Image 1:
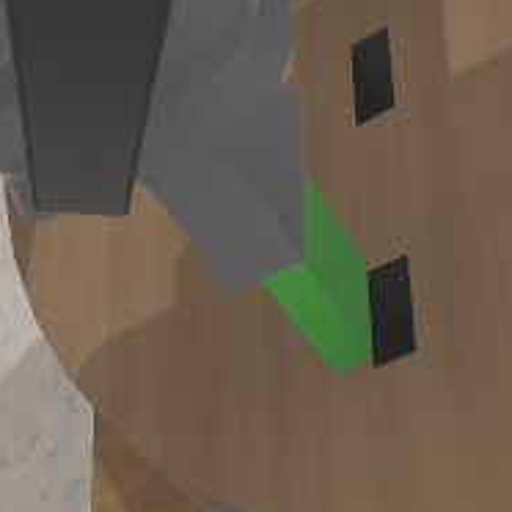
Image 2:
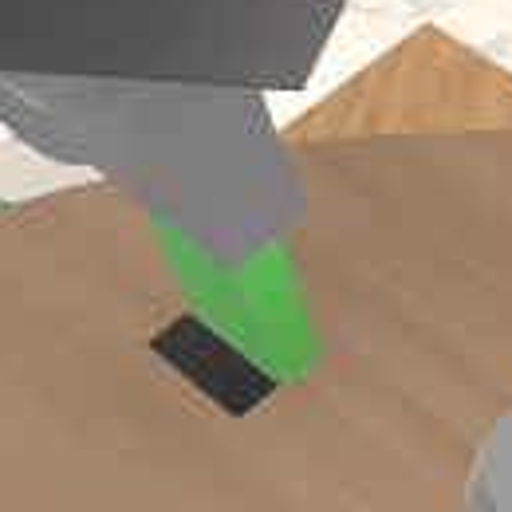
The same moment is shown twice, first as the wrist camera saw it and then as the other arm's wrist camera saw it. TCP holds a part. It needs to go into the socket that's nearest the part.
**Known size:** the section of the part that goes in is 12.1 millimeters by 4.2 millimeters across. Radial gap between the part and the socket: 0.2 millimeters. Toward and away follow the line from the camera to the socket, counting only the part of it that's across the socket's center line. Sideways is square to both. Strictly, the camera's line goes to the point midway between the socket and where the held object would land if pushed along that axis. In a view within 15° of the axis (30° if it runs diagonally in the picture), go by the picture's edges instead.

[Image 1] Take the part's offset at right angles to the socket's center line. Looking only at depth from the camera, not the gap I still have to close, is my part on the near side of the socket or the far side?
It's on the far side.
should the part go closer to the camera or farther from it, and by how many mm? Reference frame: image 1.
closer to the camera, 2 mm
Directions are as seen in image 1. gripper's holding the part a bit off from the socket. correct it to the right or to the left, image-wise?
to the right
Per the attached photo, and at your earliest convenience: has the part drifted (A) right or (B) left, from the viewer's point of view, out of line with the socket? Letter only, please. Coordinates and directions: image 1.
B
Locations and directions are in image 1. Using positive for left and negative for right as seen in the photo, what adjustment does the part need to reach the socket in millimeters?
-4 mm
